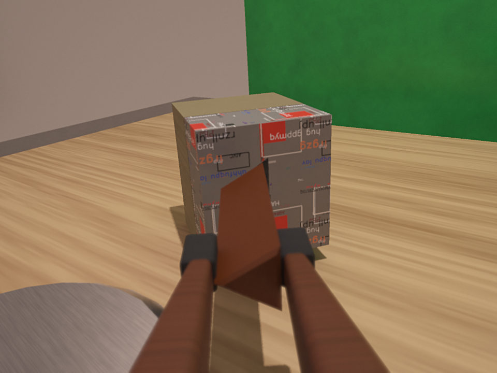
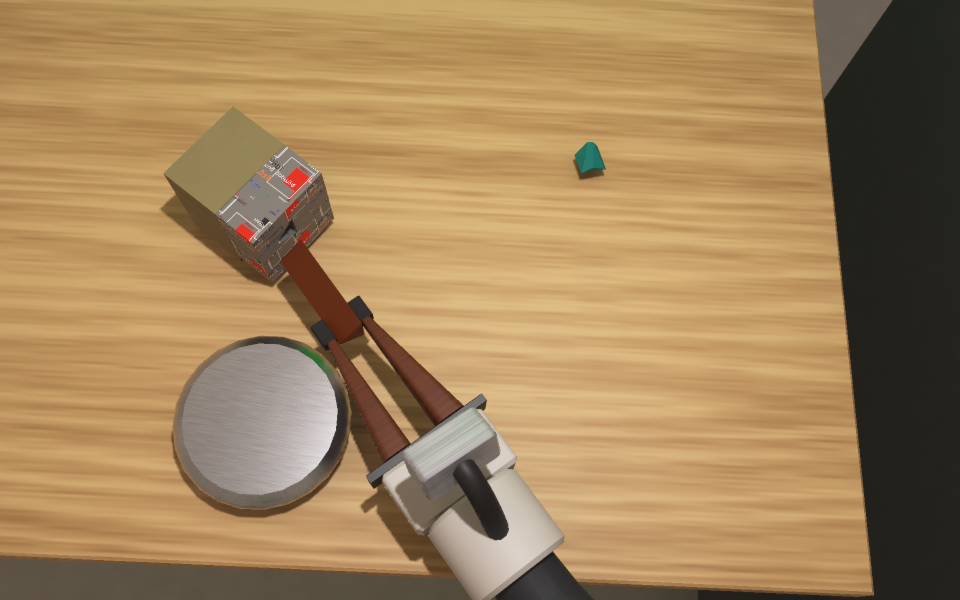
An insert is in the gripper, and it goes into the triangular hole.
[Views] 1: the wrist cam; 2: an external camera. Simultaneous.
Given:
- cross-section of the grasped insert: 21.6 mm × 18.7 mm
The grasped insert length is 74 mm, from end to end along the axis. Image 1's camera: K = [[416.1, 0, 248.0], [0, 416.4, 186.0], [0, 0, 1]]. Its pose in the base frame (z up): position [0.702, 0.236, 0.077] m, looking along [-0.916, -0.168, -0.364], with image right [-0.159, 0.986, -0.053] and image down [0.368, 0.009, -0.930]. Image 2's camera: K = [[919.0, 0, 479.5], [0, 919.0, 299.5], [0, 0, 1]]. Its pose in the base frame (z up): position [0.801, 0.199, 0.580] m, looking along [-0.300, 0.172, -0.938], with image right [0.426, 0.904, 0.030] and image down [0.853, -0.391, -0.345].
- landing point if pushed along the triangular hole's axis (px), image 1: [240, 175]

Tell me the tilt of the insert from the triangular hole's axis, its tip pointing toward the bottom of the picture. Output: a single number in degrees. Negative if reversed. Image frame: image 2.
-15
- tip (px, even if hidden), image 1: [249, 185]

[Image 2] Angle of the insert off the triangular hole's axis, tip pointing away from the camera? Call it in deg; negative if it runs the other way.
3

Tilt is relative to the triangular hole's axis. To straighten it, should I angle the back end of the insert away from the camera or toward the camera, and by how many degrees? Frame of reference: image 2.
Away from the camera, 3 degrees

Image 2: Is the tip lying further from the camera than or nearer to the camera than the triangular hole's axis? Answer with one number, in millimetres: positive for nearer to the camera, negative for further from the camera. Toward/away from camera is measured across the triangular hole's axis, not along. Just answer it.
5.7
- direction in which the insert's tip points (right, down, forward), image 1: [-0.04, -0.37, 0.93]
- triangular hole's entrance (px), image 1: [256, 181]
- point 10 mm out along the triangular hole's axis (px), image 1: [263, 188]
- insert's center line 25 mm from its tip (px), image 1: [251, 209]
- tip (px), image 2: [294, 250]
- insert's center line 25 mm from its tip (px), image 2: [315, 278]
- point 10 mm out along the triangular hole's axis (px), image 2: [299, 240]
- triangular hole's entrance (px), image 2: [288, 232]
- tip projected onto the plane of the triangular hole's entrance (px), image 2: [279, 237]

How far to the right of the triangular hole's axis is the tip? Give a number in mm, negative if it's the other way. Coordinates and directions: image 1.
-7.9

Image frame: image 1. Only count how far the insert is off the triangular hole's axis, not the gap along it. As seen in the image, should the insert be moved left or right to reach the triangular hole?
Right
